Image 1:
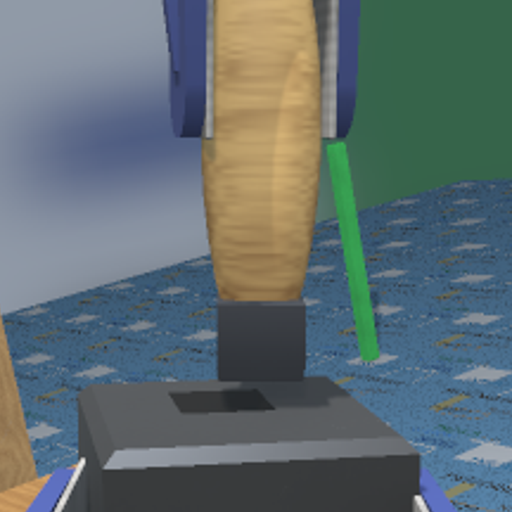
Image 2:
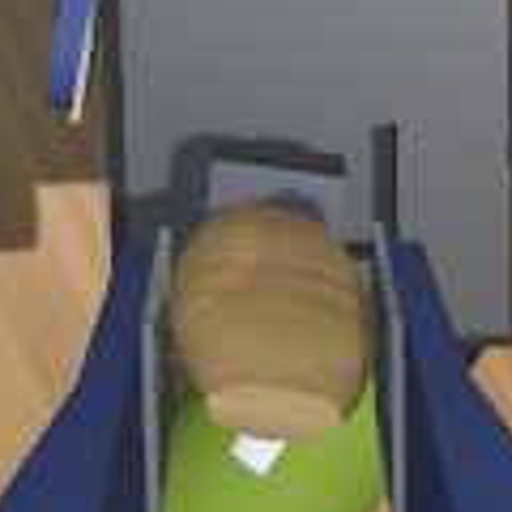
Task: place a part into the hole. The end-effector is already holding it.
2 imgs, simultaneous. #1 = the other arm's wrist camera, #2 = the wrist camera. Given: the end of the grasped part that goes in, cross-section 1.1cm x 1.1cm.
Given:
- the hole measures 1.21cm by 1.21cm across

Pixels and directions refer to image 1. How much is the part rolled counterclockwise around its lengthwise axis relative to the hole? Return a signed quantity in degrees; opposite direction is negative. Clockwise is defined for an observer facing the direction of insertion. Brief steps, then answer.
Across its tip, its midline runs from [218, 372] to [299, 372]
Matched to the hole, that would run from [219, 374] to [298, 371]
So it's rolled about 10° clockwise
=> -10
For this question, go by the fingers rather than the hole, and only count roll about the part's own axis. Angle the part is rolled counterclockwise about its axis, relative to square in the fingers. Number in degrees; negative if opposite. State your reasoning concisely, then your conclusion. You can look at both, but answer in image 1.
Across its tip, its midline runs from [218, 372] to [299, 372]
Square in the fingers, that would run from [219, 374] to [298, 371]
So it's rolled about 10° clockwise
=> -10
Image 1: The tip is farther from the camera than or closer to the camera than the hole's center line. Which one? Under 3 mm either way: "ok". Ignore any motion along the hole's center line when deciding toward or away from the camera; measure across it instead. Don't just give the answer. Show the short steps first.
Image 1: tip at [259, 372], hole at [220, 401]
Image 2: tip at [269, 206], hole at [327, 194]
Let g be the gap along the axis, d the offset away from image 1's camera, and s the offset to the right in image 1
s ≈ 5.0 mm
In image 1 it looks 3.7 mm out along the axis: 0.97 g + 0.23 d = 3.7
In image 2 it looks 0.4 mm out along the axis: 0.23 g + 0.93 d - 0.3 s = 0.4
Solving: g = 3.5 mm, d = 1.2 mm
=> ok
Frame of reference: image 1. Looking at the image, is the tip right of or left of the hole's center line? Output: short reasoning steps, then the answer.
Tip at [259, 372], hole at [220, 401]
Gap along the axis ≈ 3.6 mm
Pushed straight in, it lands at [259, 399]
Its miss has a component of 38.2 px right
Scale that way ≈ 7.71 px/mm
Offset = 38.2 / 7.71 = 5.0 mm
=> right
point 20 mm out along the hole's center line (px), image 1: [221, 246]
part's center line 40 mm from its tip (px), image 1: [262, 56]
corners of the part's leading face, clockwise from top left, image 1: [218, 364], [296, 364], [302, 381], [219, 381]
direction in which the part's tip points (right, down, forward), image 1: [-0.01, 0.98, 0.18]
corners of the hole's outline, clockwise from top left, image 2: [256, 127], [396, 124], [398, 260], [259, 263]
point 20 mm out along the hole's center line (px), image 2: [335, 252]
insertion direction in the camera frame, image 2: [0.00, -0.15, 0.99]
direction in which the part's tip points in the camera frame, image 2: [0.00, -0.15, 0.99]
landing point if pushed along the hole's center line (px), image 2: [269, 197]
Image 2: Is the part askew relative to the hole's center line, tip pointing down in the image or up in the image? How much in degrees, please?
0°
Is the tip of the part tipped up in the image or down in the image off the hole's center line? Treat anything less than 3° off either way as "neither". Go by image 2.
neither
